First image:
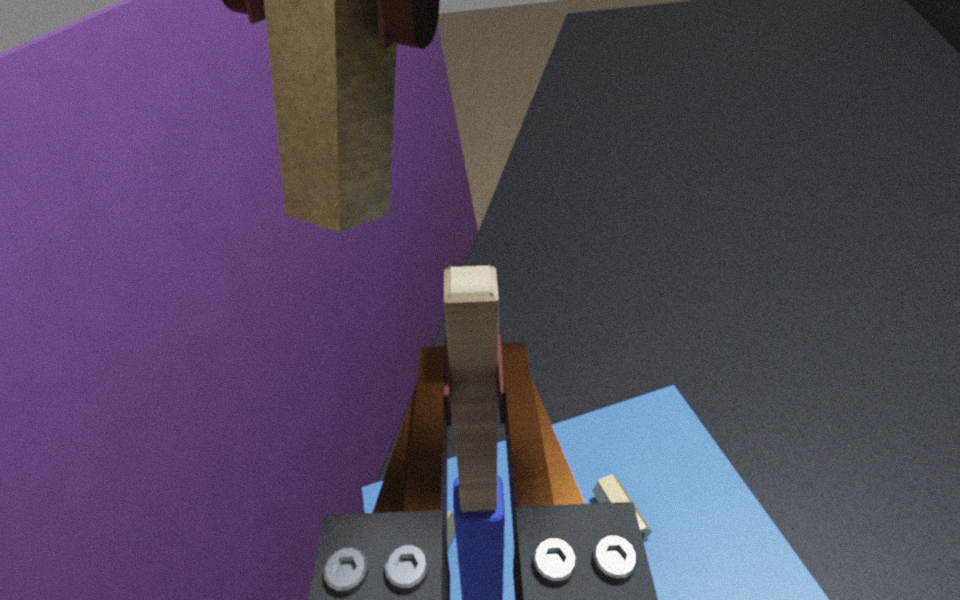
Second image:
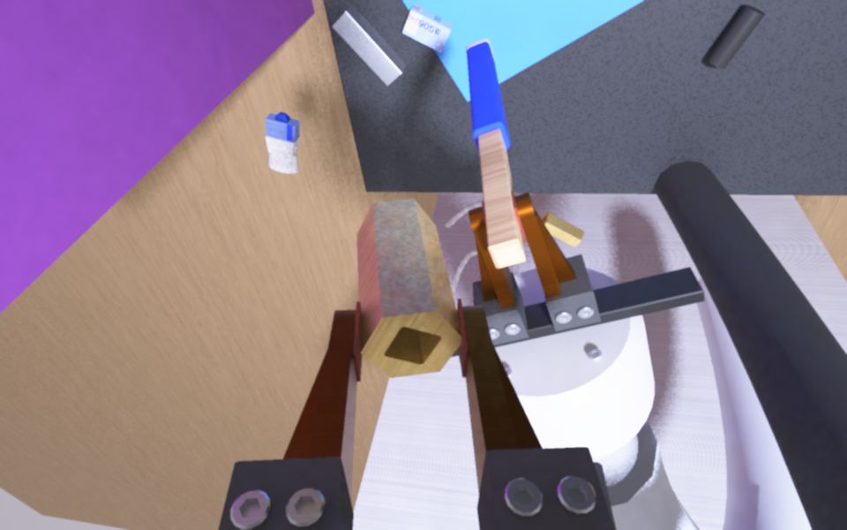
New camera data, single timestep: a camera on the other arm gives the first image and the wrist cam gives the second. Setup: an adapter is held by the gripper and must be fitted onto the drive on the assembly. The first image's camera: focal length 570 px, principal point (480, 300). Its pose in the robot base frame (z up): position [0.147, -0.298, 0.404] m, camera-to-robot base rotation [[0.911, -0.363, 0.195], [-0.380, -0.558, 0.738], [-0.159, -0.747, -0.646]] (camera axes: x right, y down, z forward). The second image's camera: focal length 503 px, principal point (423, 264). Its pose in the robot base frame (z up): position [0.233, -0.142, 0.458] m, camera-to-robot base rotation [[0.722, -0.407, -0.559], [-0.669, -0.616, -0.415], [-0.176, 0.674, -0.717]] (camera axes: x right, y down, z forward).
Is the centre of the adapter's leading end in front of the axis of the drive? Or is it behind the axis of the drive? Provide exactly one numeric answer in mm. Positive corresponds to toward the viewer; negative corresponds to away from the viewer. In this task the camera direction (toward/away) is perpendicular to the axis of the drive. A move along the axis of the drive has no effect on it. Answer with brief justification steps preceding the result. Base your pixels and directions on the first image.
The first image: leading end at (336, 199), drive at (470, 278)
The second image: leading end at (396, 229), drive at (507, 256)
Let g be the gap along the axis, d the offset away from the first image's camera, and s the offset to the right in the first image
s ≈ -22.9 mm
In the first image it looks 17.1 mm out along the axis: 0.77 g + 0.63 d + 0.09 s = 17.1
In the second image it looks -12.1 mm out along the axis: 0.65 g - 0.72 d - 0.24 s = -12.1
Solving: g = 2.8 mm, d = 27.0 mm
=> -27.0

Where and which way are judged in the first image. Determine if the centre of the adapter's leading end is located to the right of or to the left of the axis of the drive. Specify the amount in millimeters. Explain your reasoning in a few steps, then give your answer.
Leading end at (336, 199), drive at (470, 278)
Gap along the axis ≈ 2.8 mm
Pushed straight on, it lands at (339, 211)
Its miss has a component of 119.8 px to the left
Scale that way ≈ 5.24 px/mm
Offset = 119.8 / 5.24 = 22.9 mm
=> left, 22.9 mm

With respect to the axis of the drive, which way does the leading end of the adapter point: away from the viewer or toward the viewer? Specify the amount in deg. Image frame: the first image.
away, 3 degrees
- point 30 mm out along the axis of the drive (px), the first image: (464, 116)
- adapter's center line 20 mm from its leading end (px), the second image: (402, 273)
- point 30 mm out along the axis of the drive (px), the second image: (517, 331)
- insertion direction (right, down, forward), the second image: [0.04, -0.66, 0.75]
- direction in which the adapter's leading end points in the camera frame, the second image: [-0.12, -0.62, 0.77]
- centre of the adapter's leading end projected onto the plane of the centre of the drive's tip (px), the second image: (397, 223)
